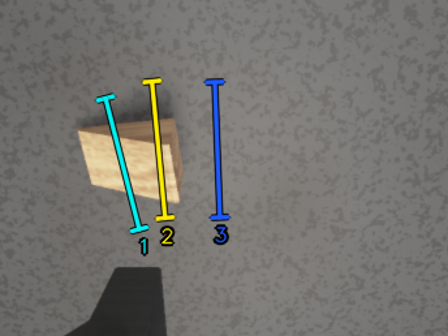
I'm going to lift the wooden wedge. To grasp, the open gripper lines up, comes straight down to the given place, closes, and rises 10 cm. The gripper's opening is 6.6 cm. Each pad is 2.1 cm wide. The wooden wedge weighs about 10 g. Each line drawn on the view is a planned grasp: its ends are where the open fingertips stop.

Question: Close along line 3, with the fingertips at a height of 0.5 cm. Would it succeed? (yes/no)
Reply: no
